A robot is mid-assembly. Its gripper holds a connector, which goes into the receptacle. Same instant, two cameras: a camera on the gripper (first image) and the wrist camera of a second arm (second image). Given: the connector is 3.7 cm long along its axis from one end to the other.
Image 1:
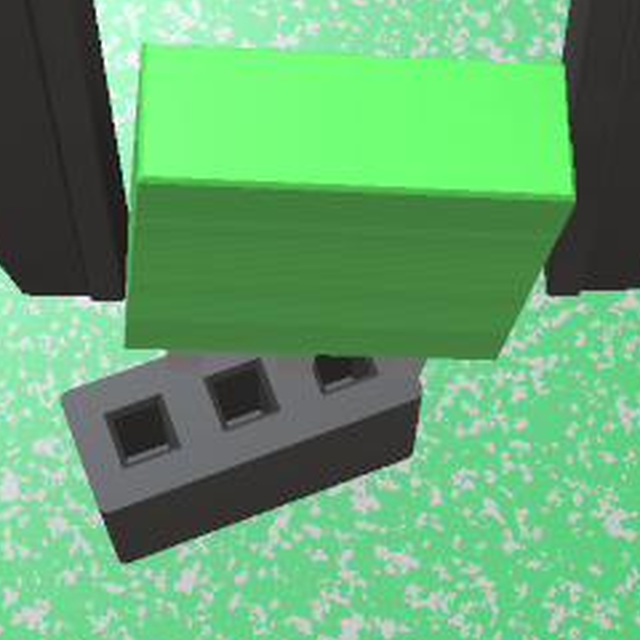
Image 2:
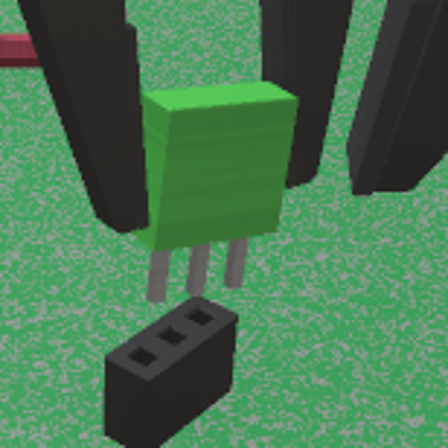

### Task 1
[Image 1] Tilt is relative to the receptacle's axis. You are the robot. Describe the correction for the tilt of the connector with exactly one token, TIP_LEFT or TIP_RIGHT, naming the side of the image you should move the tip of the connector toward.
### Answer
TIP_RIGHT

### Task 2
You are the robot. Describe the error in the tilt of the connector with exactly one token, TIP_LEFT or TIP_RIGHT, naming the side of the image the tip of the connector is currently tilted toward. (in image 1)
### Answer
TIP_LEFT

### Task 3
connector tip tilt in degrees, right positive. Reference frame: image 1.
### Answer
-6.8

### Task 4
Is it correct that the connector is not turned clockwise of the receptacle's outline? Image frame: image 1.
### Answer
No

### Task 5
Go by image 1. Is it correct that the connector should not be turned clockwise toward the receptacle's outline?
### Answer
Yes

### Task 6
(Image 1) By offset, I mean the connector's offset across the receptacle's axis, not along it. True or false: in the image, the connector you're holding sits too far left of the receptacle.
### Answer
False

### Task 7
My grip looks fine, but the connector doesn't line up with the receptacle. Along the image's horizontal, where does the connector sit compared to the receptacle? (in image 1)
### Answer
To the right of it.

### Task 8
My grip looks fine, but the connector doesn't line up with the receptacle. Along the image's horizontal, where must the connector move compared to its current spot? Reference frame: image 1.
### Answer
To the left of it.

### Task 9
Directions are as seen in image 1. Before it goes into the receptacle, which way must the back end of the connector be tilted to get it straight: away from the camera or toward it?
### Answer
The back end must be tilted 3.3° toward the camera.

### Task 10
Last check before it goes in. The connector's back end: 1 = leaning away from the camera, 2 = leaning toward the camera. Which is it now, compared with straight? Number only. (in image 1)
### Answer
1
